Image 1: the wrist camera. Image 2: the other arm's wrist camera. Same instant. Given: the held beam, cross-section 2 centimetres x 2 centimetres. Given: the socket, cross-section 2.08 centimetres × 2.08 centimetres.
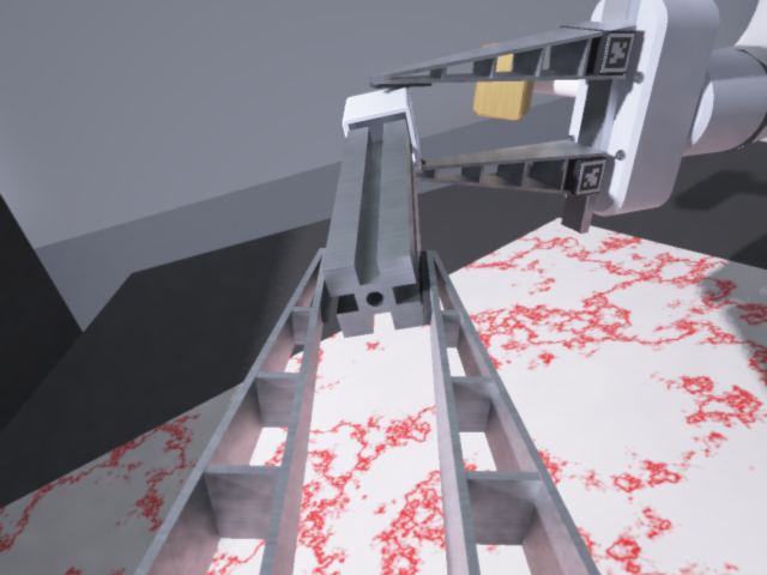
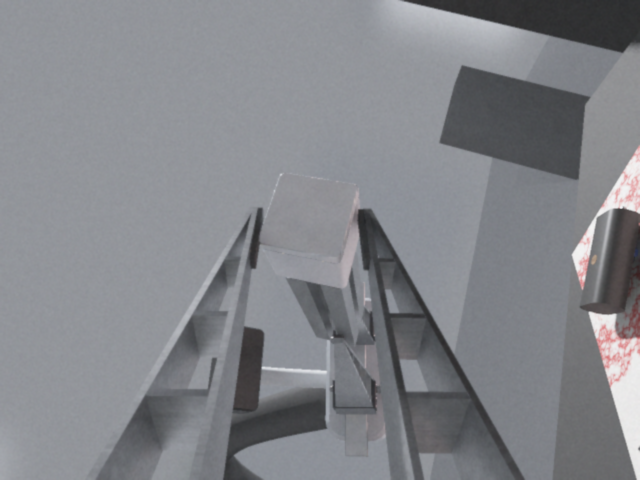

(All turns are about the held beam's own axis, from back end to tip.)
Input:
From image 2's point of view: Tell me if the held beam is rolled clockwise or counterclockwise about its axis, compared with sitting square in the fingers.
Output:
Clockwise

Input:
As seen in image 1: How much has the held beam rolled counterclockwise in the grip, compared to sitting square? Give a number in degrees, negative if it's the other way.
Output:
+14

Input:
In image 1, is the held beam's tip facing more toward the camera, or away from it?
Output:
Away

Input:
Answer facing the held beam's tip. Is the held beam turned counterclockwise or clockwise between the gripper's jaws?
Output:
Clockwise
